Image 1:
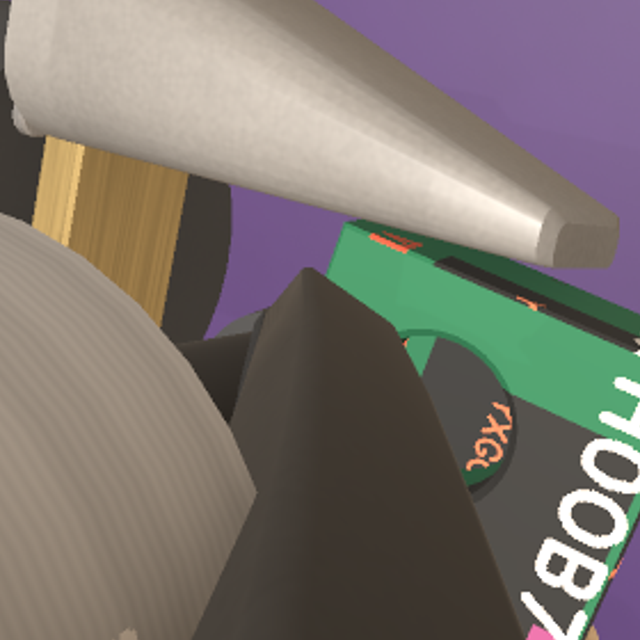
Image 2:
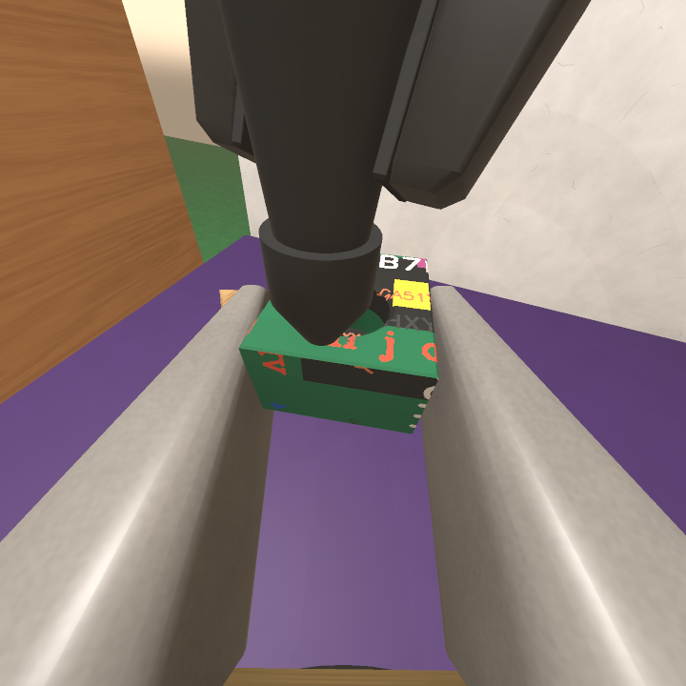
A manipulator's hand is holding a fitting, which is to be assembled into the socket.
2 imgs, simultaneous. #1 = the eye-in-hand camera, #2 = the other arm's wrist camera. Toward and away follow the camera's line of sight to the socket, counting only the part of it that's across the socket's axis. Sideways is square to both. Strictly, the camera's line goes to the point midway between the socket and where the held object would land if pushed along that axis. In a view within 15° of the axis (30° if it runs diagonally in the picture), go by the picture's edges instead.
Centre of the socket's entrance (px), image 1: (424, 422)
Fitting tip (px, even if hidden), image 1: (348, 357)
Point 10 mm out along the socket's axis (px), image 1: (385, 451)
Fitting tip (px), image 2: (321, 333)
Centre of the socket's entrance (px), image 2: (346, 303)
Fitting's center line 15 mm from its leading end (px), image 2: (321, 228)
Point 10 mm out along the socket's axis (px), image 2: (349, 245)
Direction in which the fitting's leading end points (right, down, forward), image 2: [-0.07, 0.69, 0.72]
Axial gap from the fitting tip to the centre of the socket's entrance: 0.0002 m
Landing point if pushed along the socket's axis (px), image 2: (321, 334)
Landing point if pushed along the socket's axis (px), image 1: (349, 357)
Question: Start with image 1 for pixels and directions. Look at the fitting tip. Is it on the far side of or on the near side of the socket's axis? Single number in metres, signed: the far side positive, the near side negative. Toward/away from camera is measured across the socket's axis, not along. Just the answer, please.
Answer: 0.0029
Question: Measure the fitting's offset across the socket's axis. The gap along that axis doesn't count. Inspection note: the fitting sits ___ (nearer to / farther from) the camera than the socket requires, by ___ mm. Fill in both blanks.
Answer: Farther from, 2.9 mm
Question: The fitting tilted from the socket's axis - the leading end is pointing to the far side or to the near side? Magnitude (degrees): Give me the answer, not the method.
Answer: 1° to the near side
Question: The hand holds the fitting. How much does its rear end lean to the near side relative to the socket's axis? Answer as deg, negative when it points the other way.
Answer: -1
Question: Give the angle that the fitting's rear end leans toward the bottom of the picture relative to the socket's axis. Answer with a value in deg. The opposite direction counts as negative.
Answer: 1
